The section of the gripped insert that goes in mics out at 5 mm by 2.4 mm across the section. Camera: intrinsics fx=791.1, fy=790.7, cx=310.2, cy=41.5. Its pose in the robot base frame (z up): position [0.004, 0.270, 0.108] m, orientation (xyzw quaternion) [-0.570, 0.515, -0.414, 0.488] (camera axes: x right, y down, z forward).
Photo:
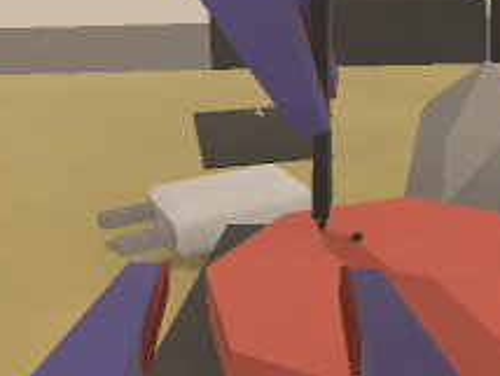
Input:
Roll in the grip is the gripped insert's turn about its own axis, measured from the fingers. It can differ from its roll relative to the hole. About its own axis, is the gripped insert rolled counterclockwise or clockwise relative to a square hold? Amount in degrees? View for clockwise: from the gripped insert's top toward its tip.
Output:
Unclear from this view: somewhere between 14 degrees clockwise and 38 degrees counterclockwise. A closer look or another angle would help.
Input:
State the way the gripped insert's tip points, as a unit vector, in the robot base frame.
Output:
[0.33, 0.06, -0.94]
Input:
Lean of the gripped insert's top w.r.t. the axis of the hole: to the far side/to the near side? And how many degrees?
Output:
Near side, 20 degrees
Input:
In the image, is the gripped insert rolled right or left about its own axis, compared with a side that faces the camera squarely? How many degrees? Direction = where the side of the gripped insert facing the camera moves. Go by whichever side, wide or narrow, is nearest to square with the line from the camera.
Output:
Can't tell exactly from this view: somewhere between 50 degrees left and 3 degrees right. A closer look or another angle would help.
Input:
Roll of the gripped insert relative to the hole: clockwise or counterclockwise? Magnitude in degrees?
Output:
Unclear from this view: somewhere between 45 degrees clockwise and 8 degrees counterclockwise. A closer look or another angle would help.
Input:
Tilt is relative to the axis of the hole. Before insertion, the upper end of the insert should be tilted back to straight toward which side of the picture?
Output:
Left
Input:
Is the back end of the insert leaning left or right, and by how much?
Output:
Right, 2°
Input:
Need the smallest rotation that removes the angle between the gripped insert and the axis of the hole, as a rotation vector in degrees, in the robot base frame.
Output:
[-4, 20, 0]
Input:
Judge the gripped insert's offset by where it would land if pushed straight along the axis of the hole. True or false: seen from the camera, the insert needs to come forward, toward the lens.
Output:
True
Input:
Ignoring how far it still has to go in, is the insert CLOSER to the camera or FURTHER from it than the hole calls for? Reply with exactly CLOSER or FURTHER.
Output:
FURTHER
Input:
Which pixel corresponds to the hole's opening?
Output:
(356, 237)
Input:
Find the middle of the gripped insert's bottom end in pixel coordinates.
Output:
(322, 228)
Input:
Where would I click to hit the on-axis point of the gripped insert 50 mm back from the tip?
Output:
(322, 51)
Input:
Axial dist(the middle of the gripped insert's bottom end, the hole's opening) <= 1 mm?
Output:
Yes
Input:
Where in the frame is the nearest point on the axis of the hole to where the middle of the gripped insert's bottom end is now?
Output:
(356, 235)
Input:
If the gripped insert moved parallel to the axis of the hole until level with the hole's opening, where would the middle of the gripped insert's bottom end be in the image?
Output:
(322, 230)
